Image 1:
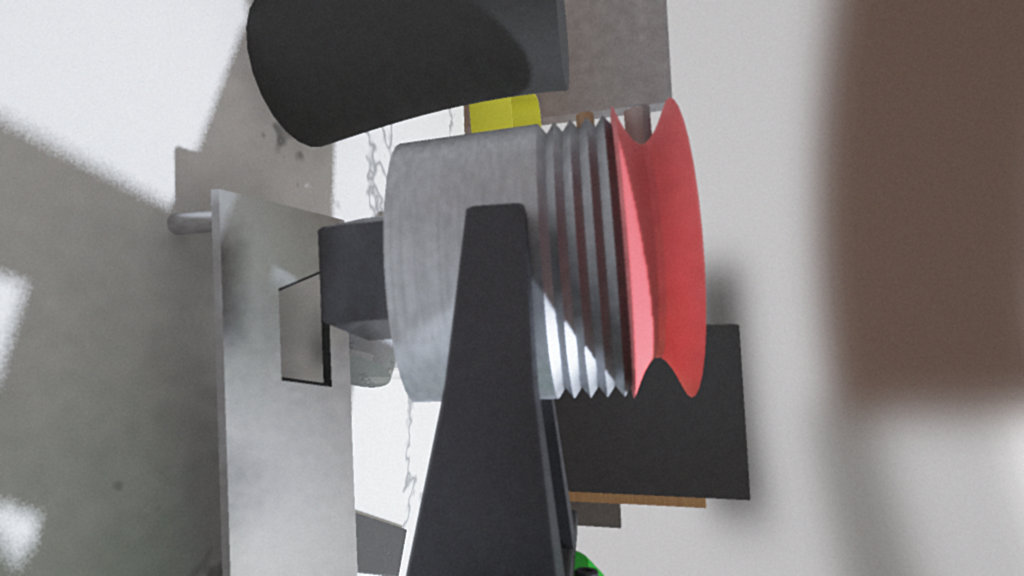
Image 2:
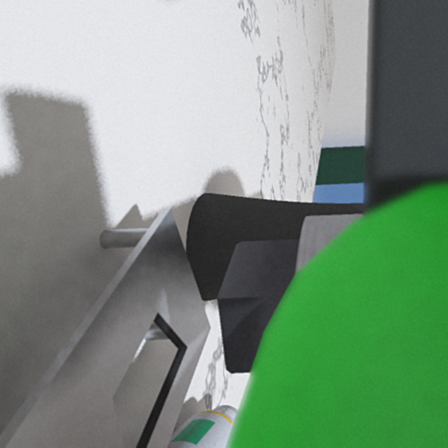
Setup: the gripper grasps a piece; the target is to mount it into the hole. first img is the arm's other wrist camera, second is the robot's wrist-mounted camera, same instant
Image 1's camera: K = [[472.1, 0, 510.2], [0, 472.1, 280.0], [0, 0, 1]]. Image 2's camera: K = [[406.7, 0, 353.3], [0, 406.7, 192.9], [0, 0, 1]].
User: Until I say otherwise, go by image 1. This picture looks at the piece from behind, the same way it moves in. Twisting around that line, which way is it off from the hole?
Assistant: Clockwise.

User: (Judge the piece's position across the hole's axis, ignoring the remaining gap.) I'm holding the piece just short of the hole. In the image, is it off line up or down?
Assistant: up

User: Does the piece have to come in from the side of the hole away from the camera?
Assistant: No

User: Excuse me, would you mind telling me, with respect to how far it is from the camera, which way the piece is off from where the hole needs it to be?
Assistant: Too near the camera

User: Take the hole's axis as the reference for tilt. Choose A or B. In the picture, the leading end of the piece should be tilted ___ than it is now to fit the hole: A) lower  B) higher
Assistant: B

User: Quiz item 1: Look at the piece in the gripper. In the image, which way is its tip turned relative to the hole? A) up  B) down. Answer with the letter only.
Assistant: B
